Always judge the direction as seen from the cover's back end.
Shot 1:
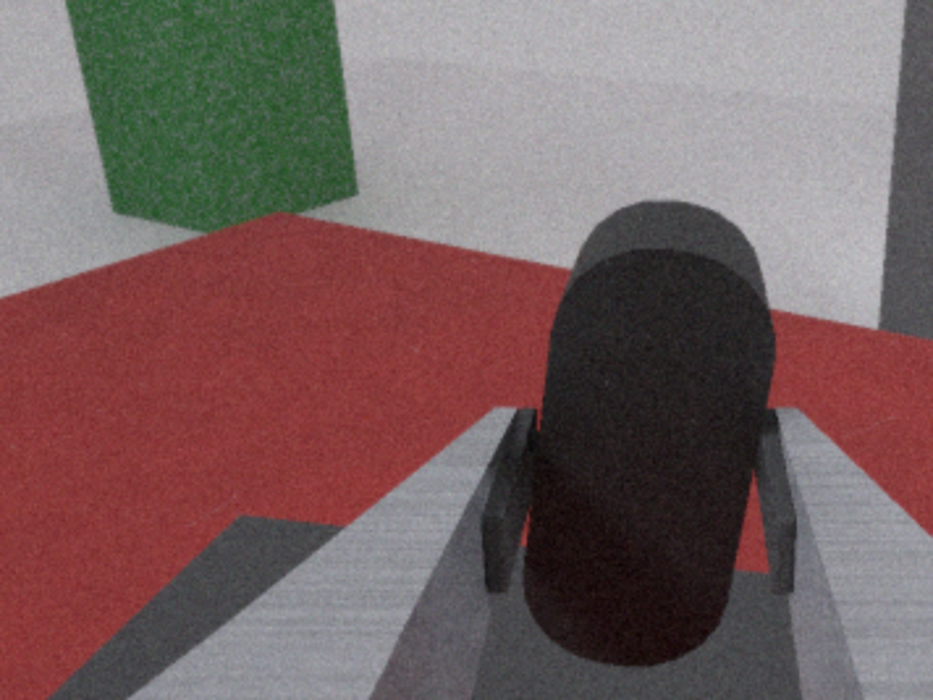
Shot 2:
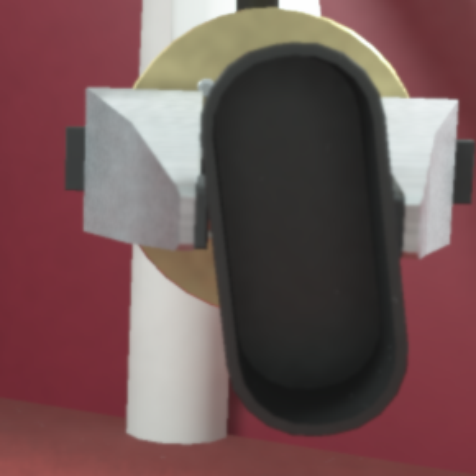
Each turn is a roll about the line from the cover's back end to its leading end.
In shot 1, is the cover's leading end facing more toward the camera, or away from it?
away
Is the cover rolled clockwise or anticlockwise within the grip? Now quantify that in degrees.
clockwise, 9 deg
